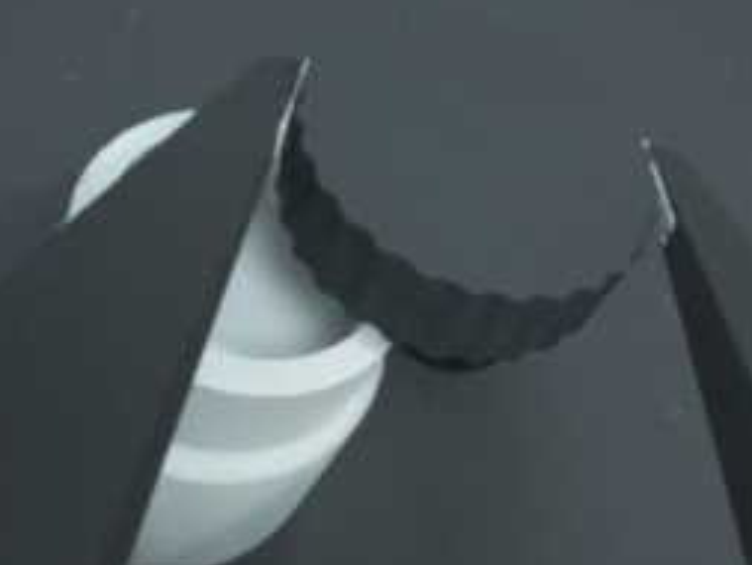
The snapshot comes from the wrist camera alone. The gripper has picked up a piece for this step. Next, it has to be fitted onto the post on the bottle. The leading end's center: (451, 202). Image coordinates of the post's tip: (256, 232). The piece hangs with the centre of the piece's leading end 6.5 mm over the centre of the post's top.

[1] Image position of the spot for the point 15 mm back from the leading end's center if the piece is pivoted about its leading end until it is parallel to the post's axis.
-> (490, 144)

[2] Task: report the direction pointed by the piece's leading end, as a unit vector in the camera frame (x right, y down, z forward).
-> [-0.32, 0.65, 0.69]

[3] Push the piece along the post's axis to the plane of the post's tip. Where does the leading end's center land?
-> (436, 225)

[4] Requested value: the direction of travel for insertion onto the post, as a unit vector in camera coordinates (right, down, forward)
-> [-0.42, 0.66, 0.62]

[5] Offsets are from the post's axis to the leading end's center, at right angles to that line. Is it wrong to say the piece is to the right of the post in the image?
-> No

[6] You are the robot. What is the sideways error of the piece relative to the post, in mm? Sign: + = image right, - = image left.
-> +24.8 mm

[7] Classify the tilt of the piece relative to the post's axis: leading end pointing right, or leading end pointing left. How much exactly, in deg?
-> Right, 4.8°

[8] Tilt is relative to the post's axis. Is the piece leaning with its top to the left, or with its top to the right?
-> Top to the left

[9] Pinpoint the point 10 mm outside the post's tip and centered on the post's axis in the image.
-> (275, 192)

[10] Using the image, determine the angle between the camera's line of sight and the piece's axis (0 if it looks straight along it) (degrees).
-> 42.0°

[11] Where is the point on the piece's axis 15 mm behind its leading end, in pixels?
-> (480, 146)

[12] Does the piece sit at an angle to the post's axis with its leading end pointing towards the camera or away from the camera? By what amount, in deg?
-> Away, 5.1°

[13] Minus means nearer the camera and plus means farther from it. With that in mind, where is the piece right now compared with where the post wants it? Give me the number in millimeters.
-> +20.7 mm
